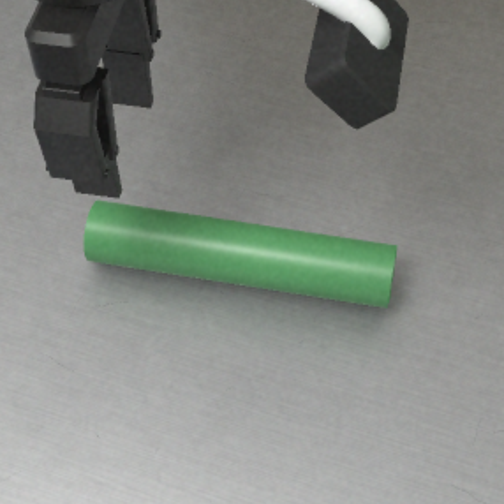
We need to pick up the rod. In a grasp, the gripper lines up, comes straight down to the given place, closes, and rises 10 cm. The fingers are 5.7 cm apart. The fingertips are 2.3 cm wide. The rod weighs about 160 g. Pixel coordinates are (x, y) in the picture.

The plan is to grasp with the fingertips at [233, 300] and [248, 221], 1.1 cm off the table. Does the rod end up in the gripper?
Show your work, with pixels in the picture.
Way in: clear.
The fingers overlap it by 2.5 cm from their tips.
Width at the pads: 3.6 cm
Once gripped, the pads press on it head-on.
Weight: about 160 g
Center of mass: [241, 253], 0.1 cm horizontally from the middle of where it's gripped
The pads can hold that.
Answer: Yes
